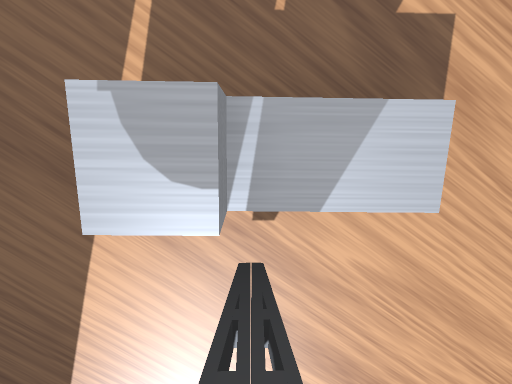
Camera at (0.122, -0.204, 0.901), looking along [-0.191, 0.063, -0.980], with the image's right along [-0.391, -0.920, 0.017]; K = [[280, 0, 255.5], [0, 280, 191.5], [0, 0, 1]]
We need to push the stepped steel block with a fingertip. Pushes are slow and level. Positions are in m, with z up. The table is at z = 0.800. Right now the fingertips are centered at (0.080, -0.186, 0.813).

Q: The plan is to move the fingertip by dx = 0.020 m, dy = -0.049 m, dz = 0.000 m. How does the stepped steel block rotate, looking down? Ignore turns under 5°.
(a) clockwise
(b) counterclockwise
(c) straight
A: b
